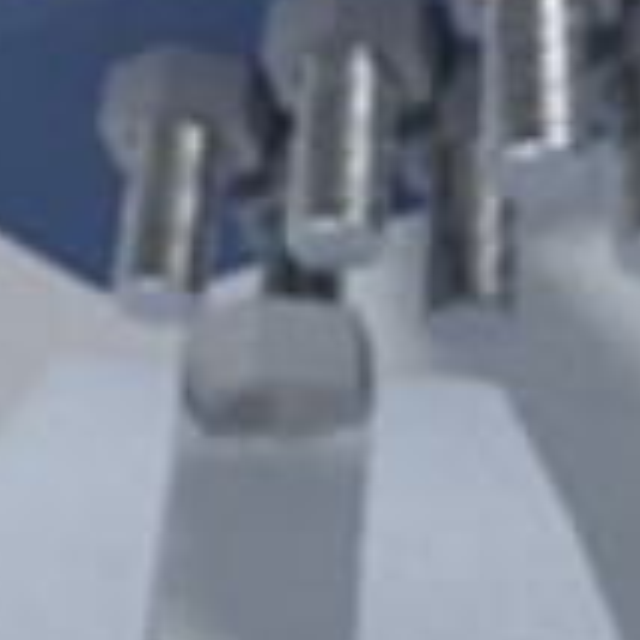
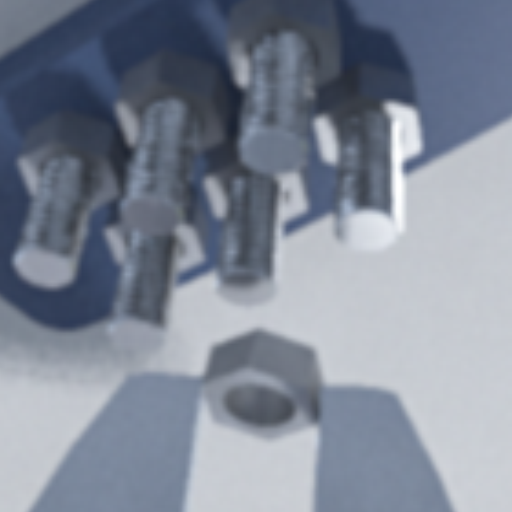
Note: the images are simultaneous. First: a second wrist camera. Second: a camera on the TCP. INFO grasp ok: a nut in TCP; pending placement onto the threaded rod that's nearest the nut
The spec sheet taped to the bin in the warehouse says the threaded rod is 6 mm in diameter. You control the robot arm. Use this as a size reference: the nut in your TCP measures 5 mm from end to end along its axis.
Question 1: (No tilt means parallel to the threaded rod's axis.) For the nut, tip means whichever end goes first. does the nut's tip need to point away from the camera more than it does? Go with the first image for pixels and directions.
yes

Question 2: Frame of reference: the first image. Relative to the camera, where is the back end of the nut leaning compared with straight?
Away from the camera

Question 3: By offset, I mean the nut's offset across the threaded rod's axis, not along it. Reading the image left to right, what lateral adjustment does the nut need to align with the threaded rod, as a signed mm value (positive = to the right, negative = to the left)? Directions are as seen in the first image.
+2.9 mm

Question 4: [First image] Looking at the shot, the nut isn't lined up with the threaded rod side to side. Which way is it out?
Left

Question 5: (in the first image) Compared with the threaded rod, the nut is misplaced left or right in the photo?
Left

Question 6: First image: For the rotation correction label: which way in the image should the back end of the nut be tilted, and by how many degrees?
Left, 6°

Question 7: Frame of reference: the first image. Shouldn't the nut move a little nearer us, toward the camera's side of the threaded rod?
No
